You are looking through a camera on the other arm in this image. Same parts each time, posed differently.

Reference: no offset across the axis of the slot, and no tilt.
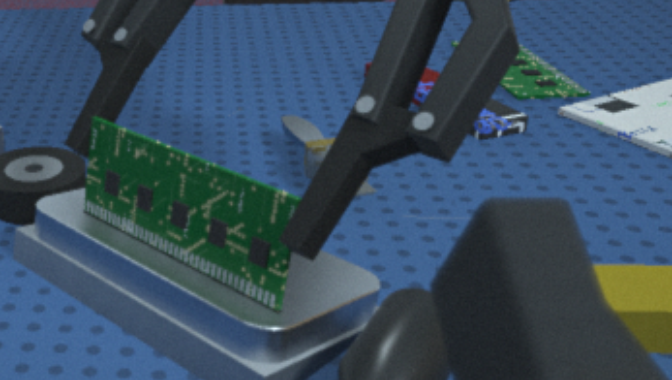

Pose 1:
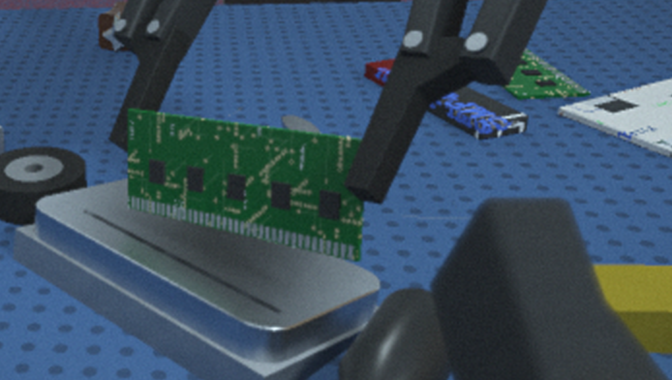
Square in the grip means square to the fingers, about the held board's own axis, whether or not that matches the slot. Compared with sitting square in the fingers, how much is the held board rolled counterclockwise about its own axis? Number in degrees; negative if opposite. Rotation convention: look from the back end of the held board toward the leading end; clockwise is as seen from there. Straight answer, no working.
+4
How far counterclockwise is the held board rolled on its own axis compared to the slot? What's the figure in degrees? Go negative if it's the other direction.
+4
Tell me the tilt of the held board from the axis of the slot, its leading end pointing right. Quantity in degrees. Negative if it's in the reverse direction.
+7
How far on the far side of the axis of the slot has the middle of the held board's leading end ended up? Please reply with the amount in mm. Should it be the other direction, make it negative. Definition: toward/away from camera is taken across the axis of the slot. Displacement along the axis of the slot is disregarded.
-0.5

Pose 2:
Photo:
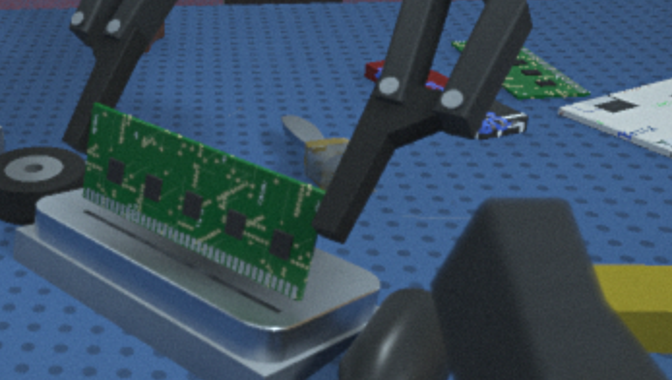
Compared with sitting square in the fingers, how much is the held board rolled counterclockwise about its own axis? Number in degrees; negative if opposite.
0
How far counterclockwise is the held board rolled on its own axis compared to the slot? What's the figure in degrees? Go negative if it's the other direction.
+7
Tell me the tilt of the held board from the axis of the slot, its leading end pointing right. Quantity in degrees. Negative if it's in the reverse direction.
-2
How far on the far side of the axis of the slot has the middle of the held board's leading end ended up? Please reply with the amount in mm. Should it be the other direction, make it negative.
-1.2

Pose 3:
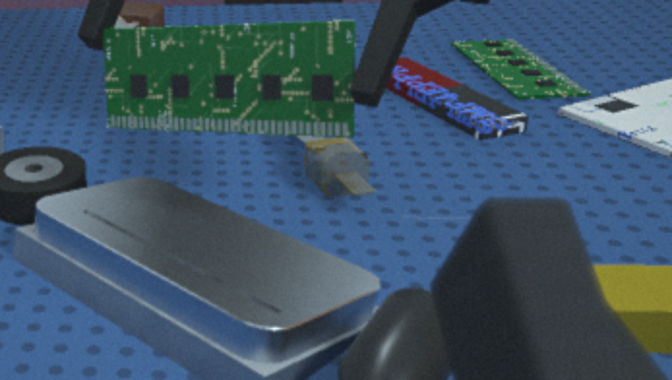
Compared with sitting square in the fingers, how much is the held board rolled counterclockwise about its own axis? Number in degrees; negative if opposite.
0
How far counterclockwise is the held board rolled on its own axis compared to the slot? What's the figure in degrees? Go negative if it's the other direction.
+17
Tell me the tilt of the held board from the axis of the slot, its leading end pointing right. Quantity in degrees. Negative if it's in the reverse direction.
+9
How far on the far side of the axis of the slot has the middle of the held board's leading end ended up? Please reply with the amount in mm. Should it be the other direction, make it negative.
+17.5

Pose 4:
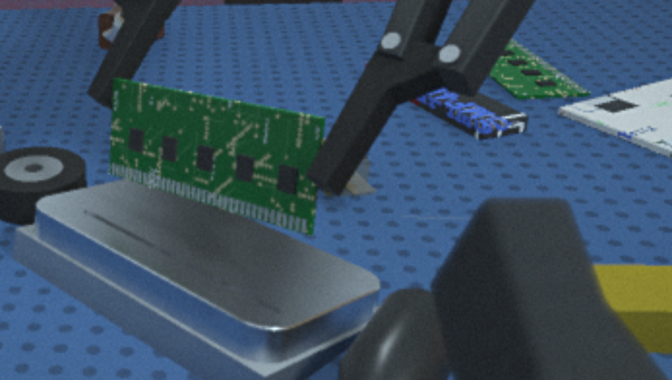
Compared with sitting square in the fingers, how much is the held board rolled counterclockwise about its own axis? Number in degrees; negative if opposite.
0
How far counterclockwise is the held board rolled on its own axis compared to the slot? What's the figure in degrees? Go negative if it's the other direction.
0
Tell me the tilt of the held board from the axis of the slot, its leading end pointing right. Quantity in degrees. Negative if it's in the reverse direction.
+4
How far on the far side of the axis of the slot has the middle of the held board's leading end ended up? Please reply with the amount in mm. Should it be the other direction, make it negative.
+8.6

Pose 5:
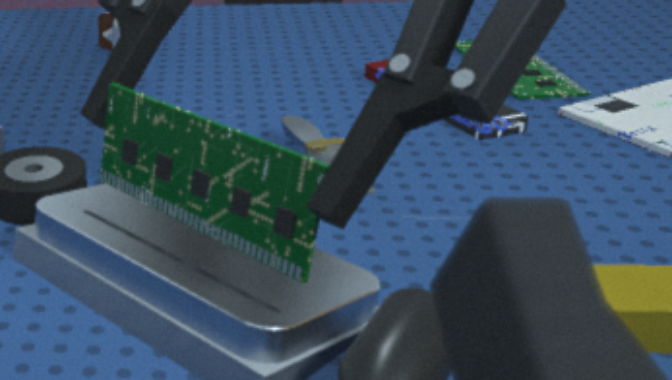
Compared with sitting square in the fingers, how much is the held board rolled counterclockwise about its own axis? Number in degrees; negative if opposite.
0
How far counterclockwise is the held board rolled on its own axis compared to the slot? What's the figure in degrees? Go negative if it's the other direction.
-1
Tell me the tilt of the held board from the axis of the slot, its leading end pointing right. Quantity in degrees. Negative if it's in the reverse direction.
0
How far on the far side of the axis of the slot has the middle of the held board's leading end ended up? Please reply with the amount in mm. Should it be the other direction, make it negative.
-6.1

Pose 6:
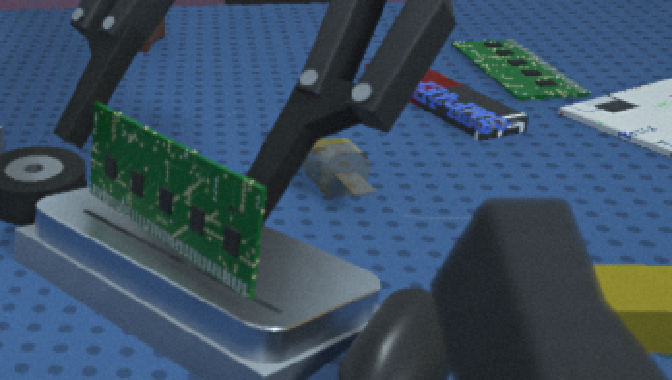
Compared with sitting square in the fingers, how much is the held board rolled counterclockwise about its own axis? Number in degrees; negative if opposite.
-9
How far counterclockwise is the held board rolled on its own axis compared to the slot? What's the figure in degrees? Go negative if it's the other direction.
-9
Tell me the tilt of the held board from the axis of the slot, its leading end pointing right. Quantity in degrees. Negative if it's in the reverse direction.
+3
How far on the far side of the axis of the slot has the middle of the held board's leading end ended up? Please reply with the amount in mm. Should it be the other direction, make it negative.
+2.1
